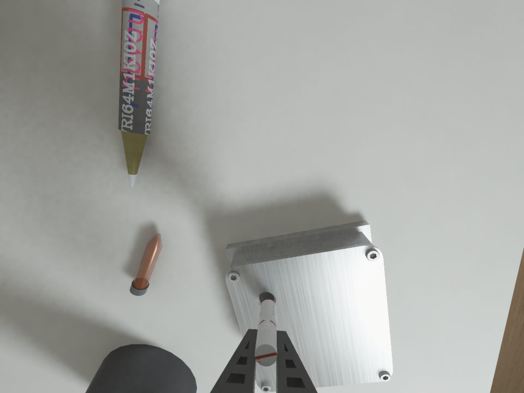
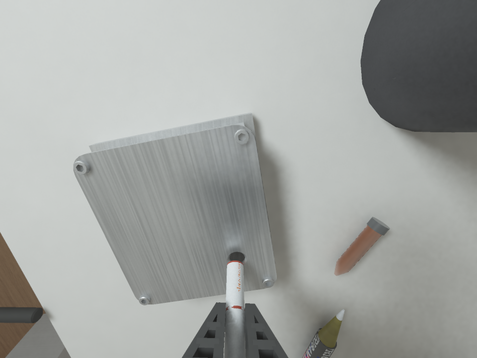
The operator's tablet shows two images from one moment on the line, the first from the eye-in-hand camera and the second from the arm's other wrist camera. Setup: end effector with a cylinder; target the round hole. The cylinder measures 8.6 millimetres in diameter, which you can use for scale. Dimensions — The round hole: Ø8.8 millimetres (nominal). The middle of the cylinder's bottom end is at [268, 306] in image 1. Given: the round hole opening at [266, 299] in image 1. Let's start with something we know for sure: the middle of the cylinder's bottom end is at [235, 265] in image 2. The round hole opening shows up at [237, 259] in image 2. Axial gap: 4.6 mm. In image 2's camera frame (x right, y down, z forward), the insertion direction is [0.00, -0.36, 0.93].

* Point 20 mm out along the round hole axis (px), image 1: [265, 328]
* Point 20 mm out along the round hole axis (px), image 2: [237, 290]
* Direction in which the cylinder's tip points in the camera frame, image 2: [0.00, -0.61, 0.79]
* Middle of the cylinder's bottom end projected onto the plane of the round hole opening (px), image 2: [235, 258]
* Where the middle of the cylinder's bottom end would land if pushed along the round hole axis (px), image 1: [268, 300]

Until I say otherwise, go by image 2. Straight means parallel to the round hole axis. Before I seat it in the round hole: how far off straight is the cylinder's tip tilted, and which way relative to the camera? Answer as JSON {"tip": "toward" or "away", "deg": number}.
{"tip": "toward", "deg": 16}

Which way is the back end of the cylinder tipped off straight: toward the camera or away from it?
The back end is tipped away from the camera.

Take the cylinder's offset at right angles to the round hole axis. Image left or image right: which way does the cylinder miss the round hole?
Image left

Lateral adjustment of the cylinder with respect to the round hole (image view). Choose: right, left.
Right

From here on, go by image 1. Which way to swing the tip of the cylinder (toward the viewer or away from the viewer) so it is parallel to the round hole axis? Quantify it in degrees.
Toward, 16 degrees
